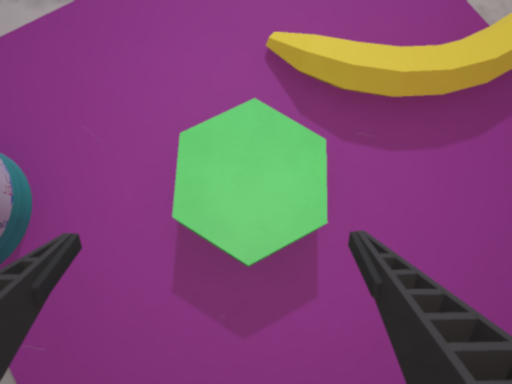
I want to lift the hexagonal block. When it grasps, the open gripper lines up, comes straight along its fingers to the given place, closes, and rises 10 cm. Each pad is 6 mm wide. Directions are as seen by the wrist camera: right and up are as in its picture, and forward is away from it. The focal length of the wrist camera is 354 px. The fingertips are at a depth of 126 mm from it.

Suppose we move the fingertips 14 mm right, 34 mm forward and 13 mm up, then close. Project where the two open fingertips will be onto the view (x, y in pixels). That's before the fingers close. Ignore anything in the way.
[149, 201] and [359, 200]

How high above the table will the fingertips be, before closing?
16 mm

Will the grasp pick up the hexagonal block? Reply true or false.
true

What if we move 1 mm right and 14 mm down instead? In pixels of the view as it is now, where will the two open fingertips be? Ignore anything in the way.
[85, 280] and [352, 277]

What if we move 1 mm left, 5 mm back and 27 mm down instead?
[71, 321] and [349, 317]

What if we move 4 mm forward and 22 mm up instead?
[86, 178] and [345, 177]

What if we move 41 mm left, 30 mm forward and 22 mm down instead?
[21, 281] and [238, 278]
